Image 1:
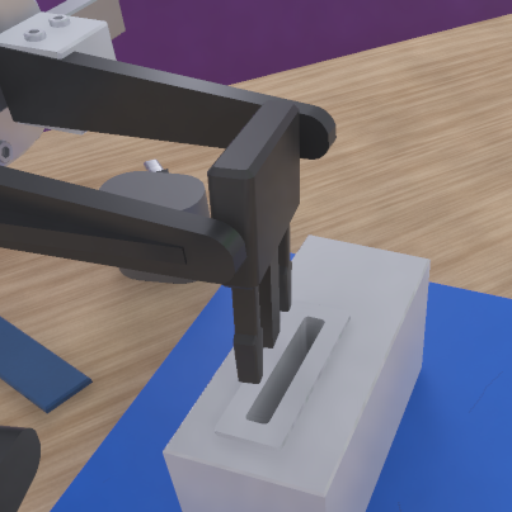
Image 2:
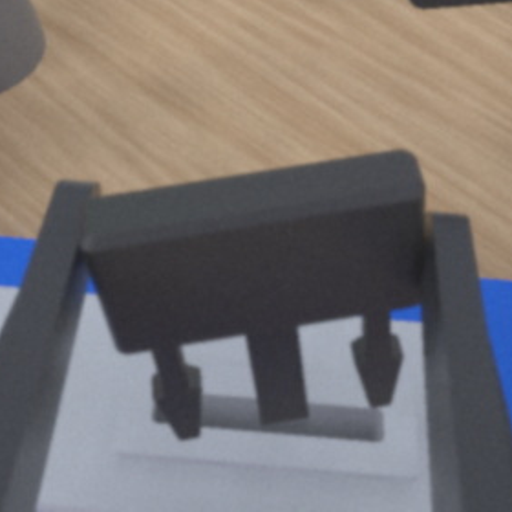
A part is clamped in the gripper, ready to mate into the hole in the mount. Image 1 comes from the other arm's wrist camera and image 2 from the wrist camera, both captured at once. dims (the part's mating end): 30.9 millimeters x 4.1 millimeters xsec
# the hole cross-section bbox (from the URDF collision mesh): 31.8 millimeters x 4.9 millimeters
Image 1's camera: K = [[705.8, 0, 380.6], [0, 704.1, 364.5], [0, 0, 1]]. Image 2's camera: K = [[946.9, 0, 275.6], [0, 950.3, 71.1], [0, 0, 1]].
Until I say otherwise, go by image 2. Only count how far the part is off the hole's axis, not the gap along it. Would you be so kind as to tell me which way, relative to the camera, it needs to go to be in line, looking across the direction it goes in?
Away from the camera

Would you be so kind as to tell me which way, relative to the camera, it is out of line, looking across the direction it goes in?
Toward the camera

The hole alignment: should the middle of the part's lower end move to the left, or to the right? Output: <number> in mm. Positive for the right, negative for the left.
-2

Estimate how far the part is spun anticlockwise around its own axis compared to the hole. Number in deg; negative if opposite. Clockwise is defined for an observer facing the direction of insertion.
11

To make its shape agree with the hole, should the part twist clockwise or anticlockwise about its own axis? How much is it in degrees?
11° clockwise

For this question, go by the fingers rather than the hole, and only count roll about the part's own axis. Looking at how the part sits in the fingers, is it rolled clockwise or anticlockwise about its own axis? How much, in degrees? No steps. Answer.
11° anticlockwise

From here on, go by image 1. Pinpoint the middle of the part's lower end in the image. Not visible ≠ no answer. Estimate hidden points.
(266, 340)

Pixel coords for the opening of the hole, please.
(287, 366)

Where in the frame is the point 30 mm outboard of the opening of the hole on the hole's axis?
(274, 247)

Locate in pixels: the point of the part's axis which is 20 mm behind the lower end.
(263, 250)

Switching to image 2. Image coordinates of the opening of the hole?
(268, 415)

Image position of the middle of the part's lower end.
(283, 408)

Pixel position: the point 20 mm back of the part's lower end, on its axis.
(269, 318)

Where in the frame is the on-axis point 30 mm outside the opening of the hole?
(284, 284)

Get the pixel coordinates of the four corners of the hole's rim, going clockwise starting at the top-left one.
(155, 389), (383, 409), (384, 443), (150, 422)

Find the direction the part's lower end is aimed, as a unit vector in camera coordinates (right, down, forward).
[0.09, 0.75, 0.66]

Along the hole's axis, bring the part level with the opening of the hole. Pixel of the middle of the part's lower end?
(279, 439)

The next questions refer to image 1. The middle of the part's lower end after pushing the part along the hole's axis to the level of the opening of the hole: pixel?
(270, 368)
